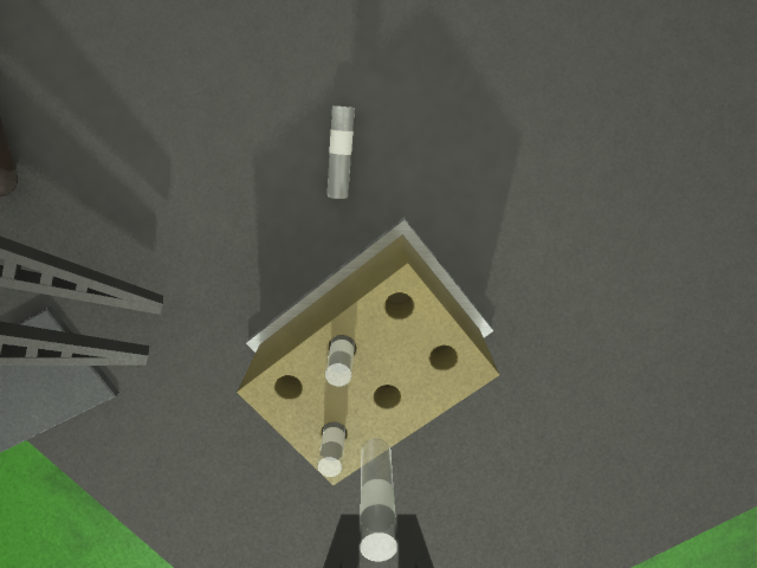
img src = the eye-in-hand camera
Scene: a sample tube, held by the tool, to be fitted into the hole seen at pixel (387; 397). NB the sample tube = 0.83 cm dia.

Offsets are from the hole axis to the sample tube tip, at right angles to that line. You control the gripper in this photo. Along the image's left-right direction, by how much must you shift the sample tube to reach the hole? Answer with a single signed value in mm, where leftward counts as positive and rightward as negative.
-3.8 mm
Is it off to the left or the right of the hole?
left
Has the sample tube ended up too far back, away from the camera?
No
